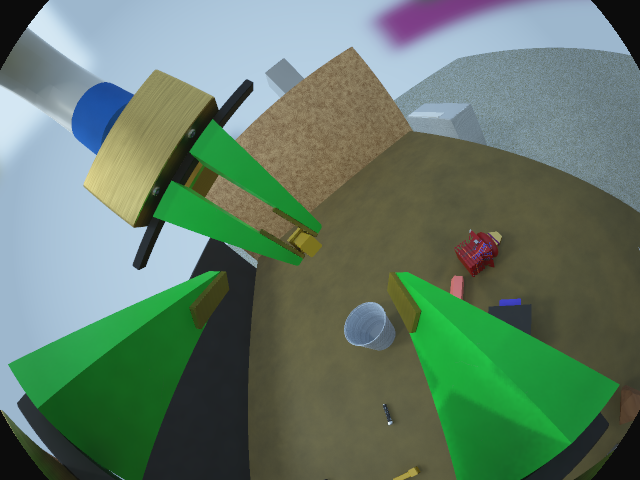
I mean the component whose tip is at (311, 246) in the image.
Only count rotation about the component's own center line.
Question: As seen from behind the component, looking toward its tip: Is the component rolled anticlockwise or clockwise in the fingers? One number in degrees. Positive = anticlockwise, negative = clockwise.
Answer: 11
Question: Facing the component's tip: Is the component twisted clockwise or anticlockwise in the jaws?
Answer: Clockwise
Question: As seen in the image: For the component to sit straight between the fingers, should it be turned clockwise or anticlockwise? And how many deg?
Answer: Anticlockwise, 11°
